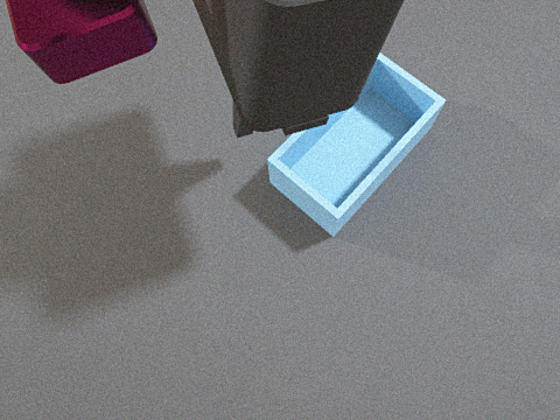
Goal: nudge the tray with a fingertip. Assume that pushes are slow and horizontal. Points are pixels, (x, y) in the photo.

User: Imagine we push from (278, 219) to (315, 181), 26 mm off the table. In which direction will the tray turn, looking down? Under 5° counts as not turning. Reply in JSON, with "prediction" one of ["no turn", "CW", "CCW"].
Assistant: {"prediction": "no turn"}
